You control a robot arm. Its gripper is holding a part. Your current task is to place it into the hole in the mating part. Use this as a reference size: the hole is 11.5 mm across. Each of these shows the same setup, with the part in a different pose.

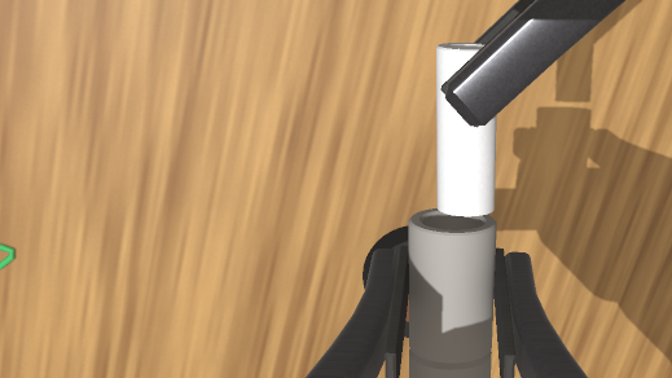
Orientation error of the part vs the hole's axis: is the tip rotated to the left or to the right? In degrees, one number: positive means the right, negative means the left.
1
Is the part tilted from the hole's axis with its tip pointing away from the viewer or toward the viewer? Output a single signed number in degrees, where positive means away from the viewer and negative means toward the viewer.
0
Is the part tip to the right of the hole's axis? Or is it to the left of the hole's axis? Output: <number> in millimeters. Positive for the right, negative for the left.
2.4

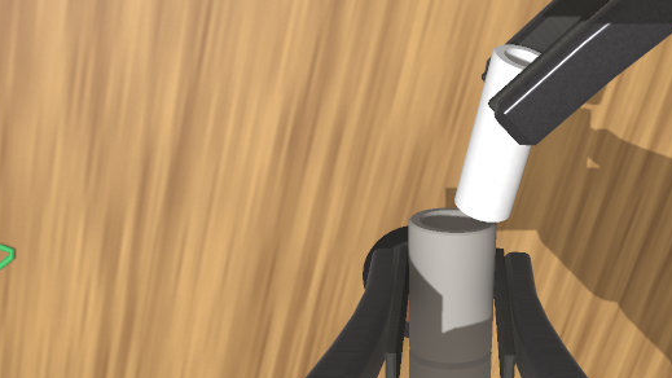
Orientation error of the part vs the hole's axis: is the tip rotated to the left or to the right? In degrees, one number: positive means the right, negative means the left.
-12
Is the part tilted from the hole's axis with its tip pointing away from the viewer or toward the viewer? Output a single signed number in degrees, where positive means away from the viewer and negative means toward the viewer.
14
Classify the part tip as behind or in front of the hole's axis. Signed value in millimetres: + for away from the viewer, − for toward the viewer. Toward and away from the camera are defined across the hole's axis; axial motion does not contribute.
-1.8
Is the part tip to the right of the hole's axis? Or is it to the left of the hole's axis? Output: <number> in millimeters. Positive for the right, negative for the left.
5.5

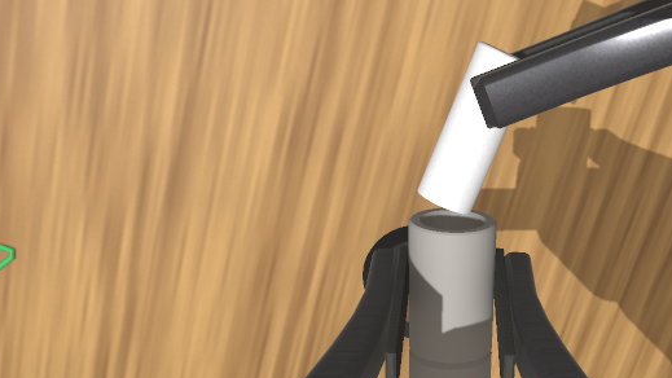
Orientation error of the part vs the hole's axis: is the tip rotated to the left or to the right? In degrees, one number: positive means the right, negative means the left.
-22
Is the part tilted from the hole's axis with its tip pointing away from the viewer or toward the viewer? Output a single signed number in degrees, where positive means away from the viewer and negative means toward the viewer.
-3
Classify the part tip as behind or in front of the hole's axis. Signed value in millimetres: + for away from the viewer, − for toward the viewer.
0.8
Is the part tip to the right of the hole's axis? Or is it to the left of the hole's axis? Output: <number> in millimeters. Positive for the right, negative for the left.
-1.7
